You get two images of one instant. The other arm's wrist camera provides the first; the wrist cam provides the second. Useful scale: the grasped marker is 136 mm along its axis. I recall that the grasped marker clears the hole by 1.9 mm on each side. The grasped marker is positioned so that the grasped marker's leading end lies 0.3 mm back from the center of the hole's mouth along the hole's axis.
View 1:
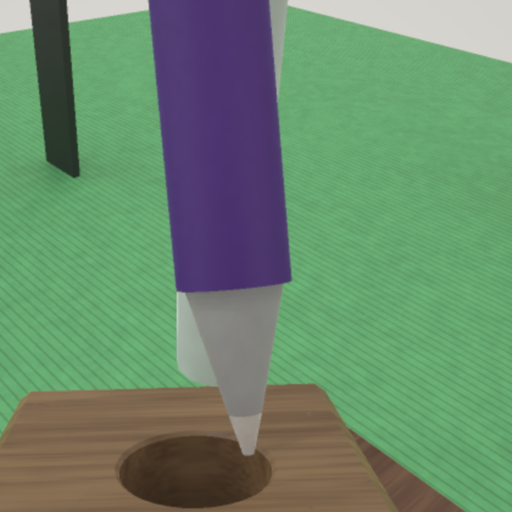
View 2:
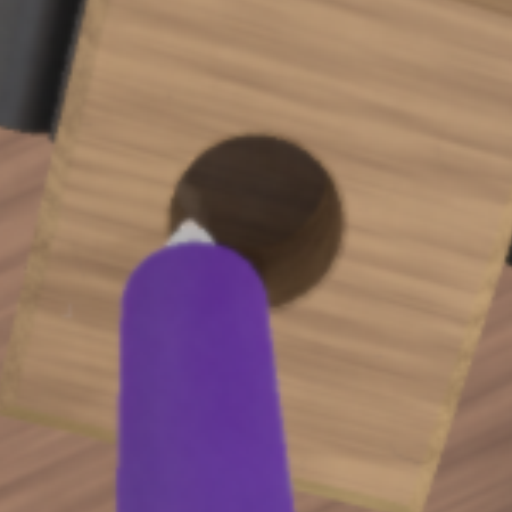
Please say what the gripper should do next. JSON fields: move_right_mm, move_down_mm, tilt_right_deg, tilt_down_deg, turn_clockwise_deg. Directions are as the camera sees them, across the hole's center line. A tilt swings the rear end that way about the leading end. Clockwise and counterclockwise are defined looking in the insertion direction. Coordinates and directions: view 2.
{"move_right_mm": 6.2, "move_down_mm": 0.0, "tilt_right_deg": -1, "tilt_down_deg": -10, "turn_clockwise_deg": 0}
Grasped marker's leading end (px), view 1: (248, 453)
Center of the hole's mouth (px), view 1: (195, 465)
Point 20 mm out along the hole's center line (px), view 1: (192, 282)
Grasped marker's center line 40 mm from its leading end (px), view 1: (215, 81)
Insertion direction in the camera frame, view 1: [0.02, 0.97, 0.25]
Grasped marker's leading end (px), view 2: (189, 226)
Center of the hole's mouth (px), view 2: (256, 224)
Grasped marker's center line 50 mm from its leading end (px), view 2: (204, 496)
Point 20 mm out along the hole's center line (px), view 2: (261, 274)
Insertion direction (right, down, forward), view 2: [-0.05, -0.40, 0.92]
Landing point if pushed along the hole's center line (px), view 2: (189, 225)
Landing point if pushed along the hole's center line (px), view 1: (248, 455)

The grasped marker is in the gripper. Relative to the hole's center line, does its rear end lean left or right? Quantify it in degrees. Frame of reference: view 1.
Left, 5°
